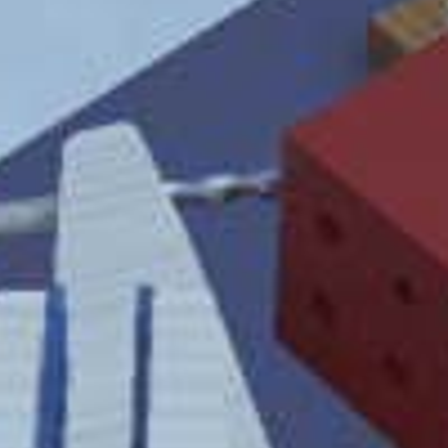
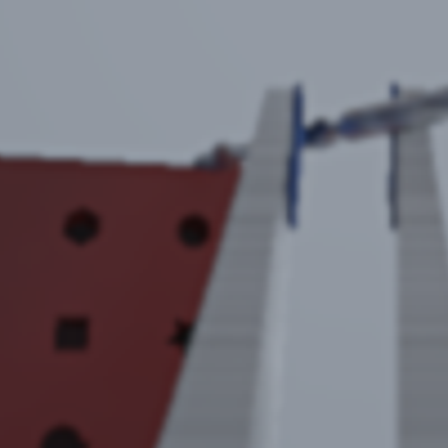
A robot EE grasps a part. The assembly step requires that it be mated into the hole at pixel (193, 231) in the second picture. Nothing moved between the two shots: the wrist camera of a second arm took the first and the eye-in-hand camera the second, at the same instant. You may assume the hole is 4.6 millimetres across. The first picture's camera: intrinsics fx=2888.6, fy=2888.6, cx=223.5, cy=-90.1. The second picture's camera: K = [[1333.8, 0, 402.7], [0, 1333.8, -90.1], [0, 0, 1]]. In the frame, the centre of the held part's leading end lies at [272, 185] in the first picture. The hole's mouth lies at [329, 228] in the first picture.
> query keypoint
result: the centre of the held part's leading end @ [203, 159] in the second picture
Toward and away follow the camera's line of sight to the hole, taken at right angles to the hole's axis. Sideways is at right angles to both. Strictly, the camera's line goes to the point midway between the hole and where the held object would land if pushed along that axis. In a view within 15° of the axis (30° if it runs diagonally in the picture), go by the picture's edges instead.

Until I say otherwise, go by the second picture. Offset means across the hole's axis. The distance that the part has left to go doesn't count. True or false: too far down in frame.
False
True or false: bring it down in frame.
True
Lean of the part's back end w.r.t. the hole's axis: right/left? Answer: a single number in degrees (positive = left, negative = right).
-28.8
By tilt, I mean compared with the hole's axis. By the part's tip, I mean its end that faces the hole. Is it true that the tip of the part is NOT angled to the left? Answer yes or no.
no
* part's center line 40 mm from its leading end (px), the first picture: [46, 214]
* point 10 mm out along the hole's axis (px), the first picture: [266, 267]
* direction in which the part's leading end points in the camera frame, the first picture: [0.64, -0.01, 0.77]
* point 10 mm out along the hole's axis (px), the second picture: [202, 218]
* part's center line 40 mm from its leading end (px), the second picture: [410, 112]
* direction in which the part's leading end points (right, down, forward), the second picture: [-0.68, 0.26, 0.69]
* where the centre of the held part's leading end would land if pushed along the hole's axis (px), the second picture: [202, 161]
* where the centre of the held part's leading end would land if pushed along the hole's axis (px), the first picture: [278, 182]
